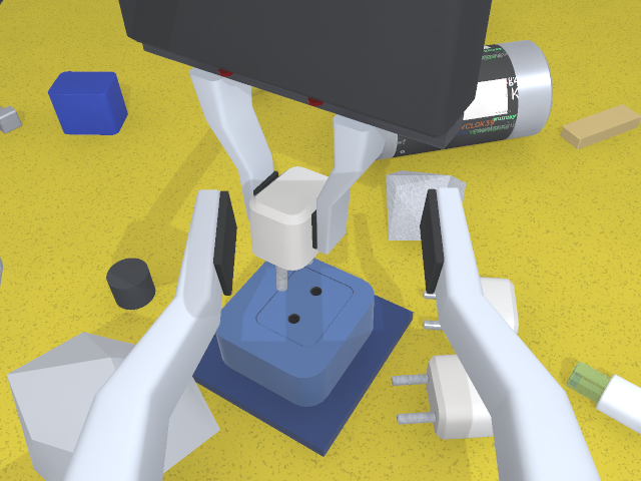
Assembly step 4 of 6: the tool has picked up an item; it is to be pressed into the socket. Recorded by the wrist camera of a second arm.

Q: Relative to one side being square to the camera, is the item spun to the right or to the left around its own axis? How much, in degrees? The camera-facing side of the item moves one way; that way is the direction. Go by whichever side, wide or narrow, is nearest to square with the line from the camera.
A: left, 34 degrees
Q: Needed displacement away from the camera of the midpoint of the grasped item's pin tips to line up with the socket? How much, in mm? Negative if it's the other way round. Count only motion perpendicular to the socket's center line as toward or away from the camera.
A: 12.3
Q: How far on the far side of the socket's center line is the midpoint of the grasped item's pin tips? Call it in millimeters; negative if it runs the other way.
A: -12.3
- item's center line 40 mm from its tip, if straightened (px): [288, 203]
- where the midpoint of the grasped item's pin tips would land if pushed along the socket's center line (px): [300, 326]
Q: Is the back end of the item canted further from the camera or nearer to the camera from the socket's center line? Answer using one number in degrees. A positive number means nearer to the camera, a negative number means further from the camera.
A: -5
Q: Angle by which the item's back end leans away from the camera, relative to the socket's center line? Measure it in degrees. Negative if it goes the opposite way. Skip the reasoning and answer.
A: 5
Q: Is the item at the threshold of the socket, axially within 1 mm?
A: no
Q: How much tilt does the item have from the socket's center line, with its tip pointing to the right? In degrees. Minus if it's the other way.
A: -4
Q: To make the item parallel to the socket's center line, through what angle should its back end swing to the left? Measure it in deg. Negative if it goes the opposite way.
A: 4
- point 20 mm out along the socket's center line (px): [302, 276]
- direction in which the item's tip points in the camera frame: [-0.03, 0.77, 0.63]
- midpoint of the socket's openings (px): [305, 304]
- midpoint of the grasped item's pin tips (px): [295, 274]
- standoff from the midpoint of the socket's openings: 35.7 mm
